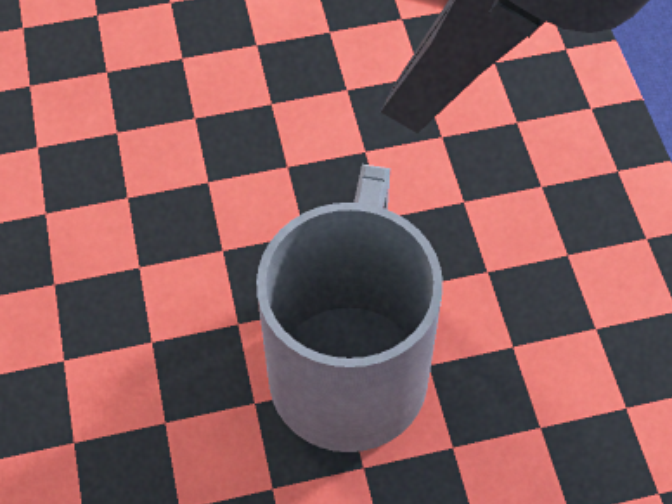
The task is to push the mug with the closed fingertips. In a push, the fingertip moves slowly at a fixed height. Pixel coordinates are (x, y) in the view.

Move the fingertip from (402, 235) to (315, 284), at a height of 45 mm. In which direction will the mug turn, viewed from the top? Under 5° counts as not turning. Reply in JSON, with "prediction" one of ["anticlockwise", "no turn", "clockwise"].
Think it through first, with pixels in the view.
In the view, it goes mostly left.
The center of mass is at (351, 324). Projected to the push's height, it's at (351, 318).
The push's line passes above the center of mass.
Pushing left, above the center of mass, turns it counterclockwise.
Answer: {"prediction": "anticlockwise"}
